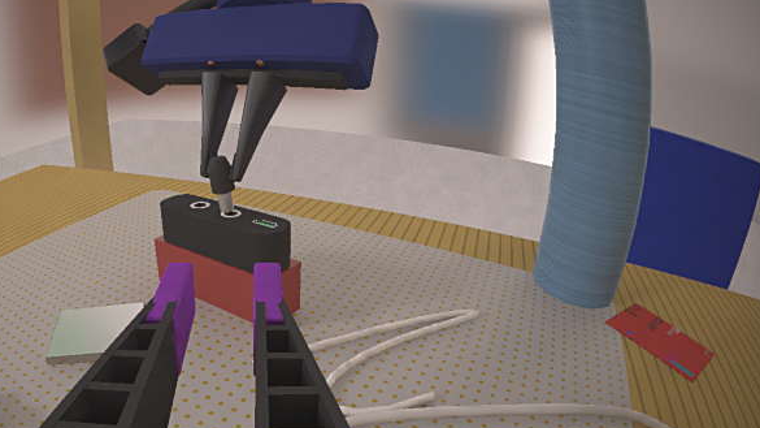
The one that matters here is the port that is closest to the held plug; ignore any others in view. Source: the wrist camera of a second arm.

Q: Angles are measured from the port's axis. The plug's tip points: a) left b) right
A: b
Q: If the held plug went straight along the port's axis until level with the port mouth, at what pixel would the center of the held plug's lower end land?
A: (227, 215)
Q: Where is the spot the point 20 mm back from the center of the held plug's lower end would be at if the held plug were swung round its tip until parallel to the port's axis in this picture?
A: (226, 179)
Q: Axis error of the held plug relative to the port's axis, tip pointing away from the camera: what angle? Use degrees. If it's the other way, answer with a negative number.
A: 2
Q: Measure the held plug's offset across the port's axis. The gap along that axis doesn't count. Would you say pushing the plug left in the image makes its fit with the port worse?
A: Yes
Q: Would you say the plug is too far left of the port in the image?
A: Yes
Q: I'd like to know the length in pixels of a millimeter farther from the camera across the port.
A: 0.6
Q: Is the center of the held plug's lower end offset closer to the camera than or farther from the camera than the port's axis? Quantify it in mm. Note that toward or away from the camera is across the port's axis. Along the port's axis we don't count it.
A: Unclear from this view: probably between 6.0 mm closer and 5.0 mm farther. A closer look or another angle would help.
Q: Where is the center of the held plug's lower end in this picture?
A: (227, 210)
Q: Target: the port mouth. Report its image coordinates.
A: (230, 213)
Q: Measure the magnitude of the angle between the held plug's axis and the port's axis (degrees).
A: 7
